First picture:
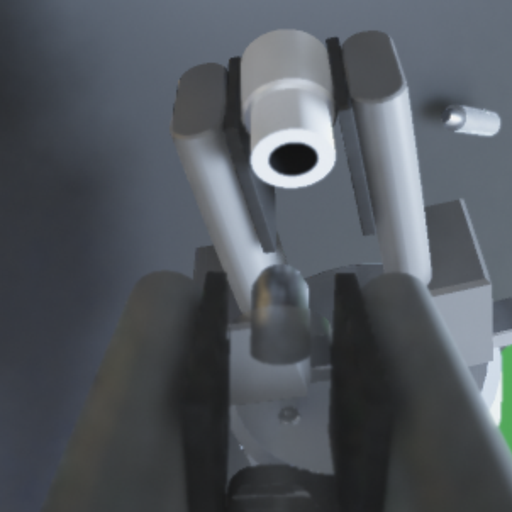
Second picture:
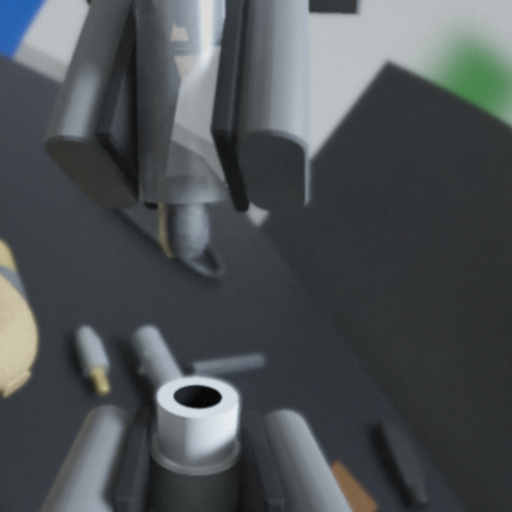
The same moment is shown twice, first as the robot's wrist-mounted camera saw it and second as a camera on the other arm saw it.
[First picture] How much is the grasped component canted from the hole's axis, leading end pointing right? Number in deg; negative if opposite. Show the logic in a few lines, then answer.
Leading end at [279, 275]
30 mm back along its center line: [282, 496]
If it were straight, that would be at [294, 494]
The difference has a component of 12.6 px left
At about 9.26 px/mm, that's 12.6 / 9.26 = 1.4 mm
Its rear end leans asin(1.4 / 30) = 3° that way, so its leading end points right
=> 3

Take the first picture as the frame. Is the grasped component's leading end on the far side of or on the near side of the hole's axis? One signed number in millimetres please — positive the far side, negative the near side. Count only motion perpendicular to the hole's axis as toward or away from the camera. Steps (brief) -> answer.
The first picture: leading end at [279, 275], hole at [293, 159]
The second picture: leading end at [184, 254], hole at [197, 396]
Let g be the gap along the axis, d the offset away from the first picture's camera, and s the offset to the right in the first picture
s ≈ -3.2 mm
In the first picture it looks 15.1 mm out along the axis: 0.72 g + 0.69 d + 0.01 s = 15.1
In the second picture it looks 20.9 mm out along the axis: 0.86 g - 0.5 d - 0.07 s = 20.9
Solving: g = 22.9 mm, d = -2.0 mm
=> -2.0

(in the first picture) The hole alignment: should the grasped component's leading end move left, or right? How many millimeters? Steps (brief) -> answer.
Leading end at [279, 275], hole at [293, 159]
Gap along the axis ≈ 22.8 mm
Pushed straight in, it lands at [272, 151]
Its miss has a component of 20.7 px left
Scale that way ≈ 6.5 px/mm
Offset = 20.7 / 6.5 = 3.2 mm
=> 3.2 mm right

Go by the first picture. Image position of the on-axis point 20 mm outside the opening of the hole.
[302, 264]

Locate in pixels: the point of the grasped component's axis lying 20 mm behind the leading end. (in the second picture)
[181, 119]

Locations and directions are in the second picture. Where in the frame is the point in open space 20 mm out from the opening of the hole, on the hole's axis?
[202, 277]

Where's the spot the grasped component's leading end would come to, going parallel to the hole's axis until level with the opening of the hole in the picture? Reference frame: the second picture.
[180, 388]

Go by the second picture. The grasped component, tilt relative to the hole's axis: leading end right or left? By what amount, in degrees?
3° right

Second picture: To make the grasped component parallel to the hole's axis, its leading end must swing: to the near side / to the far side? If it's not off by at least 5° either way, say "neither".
neither

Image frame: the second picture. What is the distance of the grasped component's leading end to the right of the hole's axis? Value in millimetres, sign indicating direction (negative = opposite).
-2.8

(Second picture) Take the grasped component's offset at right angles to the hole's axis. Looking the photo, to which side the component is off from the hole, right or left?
Left
